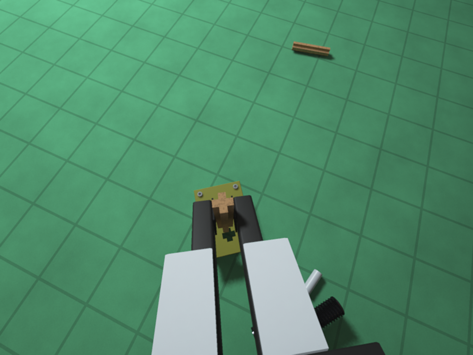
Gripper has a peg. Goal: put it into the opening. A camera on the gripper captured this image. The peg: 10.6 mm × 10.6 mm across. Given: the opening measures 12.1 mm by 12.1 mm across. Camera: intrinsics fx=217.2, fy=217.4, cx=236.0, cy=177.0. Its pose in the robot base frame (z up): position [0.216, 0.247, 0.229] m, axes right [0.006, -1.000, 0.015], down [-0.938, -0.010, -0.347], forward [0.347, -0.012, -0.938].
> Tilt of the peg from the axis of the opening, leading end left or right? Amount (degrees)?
0°
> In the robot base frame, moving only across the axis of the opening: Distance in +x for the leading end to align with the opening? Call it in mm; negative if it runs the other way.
-1.8
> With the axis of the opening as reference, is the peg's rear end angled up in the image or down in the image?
Up
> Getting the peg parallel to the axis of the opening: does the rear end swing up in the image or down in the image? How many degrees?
Down, 4°
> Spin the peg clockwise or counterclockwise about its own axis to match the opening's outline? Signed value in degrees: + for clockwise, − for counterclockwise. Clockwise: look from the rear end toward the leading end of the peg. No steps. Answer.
-5
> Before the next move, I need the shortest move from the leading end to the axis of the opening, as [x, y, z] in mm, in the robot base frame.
[-1.8, -1.7, 0.0]
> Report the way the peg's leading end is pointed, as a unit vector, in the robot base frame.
[-0.07, 0.01, -1.00]
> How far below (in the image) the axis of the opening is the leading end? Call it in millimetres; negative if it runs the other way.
-1.8
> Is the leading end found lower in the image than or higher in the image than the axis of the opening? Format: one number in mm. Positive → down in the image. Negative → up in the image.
-1.8
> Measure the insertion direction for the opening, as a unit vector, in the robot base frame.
[0.00, 0.00, -1.00]
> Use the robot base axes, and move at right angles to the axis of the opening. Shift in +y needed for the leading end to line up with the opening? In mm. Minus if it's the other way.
-1.7
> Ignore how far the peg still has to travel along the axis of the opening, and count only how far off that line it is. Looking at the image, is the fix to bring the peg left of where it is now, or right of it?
The fix is to bring it right.
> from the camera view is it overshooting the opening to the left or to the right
to the left
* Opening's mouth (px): x=228, y=234
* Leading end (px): x=225, y=224
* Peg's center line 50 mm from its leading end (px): x=222, y=203
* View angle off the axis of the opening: 6°
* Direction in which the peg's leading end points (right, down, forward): [-0.02, 0.41, 0.91]
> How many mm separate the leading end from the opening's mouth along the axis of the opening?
Hard to tell from nearly end-on: about 43 to 64 mm. A side view would help.
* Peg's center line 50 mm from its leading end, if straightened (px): x=221, y=210
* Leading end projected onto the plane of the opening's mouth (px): x=227, y=232
